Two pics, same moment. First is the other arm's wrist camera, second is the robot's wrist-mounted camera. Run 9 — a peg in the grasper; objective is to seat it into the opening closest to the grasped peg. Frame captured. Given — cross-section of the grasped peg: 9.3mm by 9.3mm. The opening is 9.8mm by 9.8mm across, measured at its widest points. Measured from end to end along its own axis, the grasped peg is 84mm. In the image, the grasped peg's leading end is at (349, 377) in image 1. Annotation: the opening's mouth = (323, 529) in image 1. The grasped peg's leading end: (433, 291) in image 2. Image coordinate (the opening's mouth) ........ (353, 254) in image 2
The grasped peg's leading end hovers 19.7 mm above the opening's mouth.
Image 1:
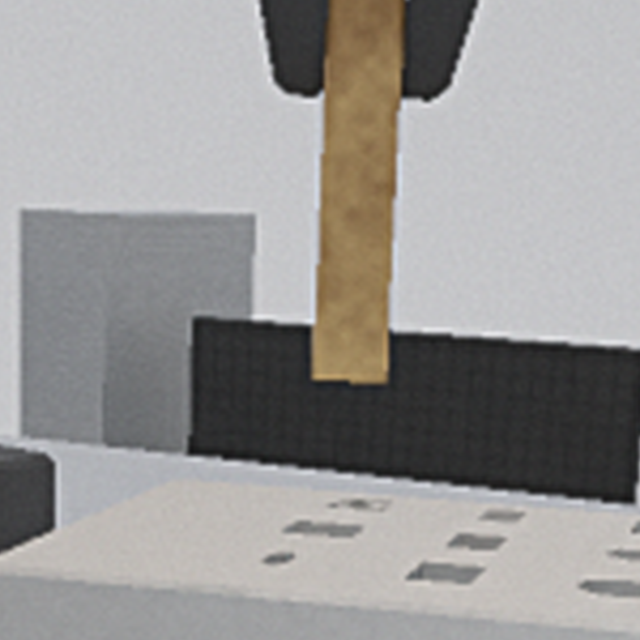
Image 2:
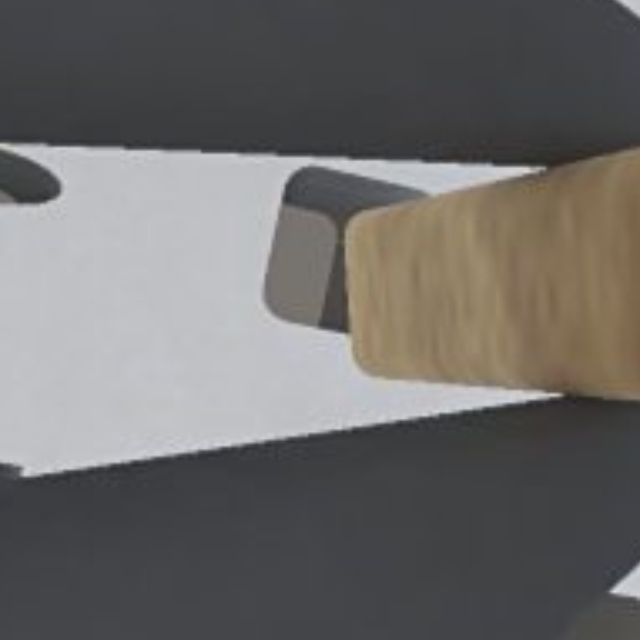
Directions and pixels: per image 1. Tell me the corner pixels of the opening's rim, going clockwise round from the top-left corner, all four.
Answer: (277, 532), (296, 520), (367, 526), (351, 538)

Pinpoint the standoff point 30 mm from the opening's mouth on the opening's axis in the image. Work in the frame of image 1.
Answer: (333, 294)

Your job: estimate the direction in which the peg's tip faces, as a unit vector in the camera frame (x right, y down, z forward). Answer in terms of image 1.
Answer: [-0.03, 0.96, 0.28]

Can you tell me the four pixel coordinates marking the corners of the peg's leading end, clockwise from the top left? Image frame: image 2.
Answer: (342, 211), (511, 203), (522, 369), (353, 380)

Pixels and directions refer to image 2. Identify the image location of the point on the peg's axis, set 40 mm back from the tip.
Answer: (618, 278)

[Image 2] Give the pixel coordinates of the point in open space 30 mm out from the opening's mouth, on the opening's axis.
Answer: (450, 242)

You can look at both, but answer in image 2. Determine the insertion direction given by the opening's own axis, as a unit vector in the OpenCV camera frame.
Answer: [-0.39, -0.03, 0.92]

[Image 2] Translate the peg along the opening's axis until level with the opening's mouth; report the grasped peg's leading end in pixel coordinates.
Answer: (371, 294)

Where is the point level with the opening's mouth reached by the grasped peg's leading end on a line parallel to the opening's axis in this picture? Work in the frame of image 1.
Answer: (342, 528)

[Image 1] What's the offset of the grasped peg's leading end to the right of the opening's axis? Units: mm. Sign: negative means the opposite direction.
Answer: 2.4

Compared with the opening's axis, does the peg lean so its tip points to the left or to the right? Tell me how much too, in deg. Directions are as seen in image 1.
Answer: right, 0.2°

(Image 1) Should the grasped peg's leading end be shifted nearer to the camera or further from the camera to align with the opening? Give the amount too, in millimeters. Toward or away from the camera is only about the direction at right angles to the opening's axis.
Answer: nearer, 1.1 mm

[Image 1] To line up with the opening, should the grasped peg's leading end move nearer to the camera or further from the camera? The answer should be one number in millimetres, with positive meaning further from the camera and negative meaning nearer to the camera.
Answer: -1.1

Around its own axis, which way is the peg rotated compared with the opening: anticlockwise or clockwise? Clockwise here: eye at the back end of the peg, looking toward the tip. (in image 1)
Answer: anticlockwise

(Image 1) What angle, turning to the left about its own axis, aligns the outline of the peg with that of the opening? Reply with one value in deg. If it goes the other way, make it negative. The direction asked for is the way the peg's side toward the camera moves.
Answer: 15.5

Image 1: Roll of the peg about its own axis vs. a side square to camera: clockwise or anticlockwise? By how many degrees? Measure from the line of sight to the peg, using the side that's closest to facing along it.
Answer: Hard to tell from this view: somewhere between 20.0° clockwise and 8.0° anticlockwise. A closer look or another angle would help.
